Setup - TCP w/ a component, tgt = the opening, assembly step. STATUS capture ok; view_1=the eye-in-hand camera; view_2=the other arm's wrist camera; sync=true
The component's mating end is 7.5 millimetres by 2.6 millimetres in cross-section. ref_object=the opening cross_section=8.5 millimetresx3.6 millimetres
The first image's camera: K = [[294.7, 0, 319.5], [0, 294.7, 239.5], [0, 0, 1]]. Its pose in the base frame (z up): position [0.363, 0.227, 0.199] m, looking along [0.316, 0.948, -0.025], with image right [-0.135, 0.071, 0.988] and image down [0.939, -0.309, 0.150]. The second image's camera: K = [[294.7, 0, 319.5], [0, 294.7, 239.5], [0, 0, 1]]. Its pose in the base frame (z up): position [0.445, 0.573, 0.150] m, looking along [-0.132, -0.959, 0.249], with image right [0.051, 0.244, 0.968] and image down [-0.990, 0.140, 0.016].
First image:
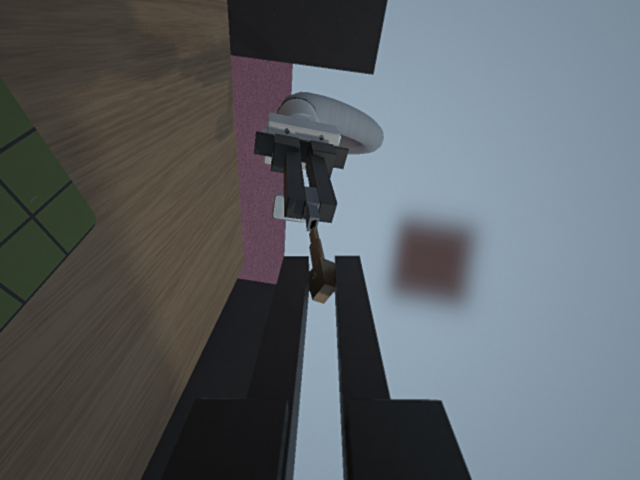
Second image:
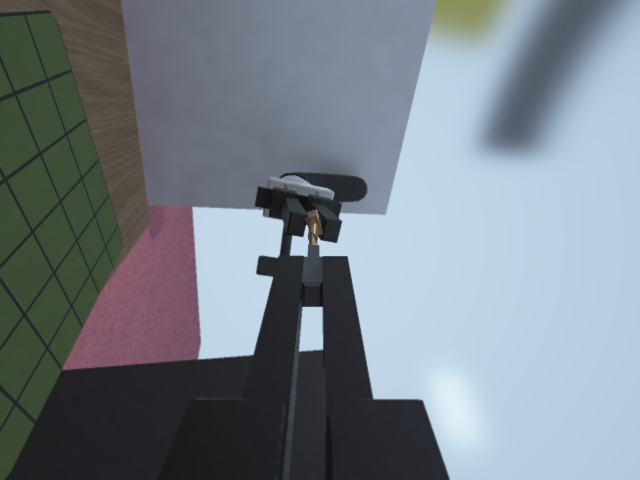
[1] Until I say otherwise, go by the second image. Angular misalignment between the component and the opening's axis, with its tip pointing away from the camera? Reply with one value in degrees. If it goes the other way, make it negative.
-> -1

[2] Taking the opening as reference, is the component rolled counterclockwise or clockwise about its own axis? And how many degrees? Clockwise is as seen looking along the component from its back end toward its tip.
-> clockwise, 18°

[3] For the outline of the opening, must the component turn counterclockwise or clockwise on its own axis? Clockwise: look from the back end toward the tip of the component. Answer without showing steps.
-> counterclockwise

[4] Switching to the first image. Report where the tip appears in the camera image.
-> (312, 231)

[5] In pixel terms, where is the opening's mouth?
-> (313, 224)

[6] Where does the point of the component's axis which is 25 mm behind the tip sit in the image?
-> (317, 257)

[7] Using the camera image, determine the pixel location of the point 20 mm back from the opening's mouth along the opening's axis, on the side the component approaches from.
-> (315, 244)

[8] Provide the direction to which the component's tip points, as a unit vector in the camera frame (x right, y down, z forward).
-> [-0.13, -0.60, 0.79]

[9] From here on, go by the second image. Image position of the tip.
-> (311, 248)

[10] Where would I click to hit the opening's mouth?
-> (313, 253)

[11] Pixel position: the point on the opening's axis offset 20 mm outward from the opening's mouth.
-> (314, 238)

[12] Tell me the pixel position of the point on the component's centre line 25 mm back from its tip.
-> (313, 232)

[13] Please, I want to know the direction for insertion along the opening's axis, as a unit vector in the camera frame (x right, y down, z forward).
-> [0.00, 0.44, -0.90]

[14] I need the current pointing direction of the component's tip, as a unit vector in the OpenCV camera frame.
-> [-0.02, 0.42, -0.91]

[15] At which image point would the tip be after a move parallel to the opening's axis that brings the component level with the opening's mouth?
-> (311, 255)

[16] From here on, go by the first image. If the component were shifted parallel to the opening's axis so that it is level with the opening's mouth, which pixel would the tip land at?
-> (311, 223)

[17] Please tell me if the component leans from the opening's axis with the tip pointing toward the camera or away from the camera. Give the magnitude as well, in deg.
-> away, 1°

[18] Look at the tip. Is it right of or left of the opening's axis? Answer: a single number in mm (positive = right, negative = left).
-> -1

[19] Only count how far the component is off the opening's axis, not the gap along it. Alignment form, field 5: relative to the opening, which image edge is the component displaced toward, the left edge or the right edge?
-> Left edge
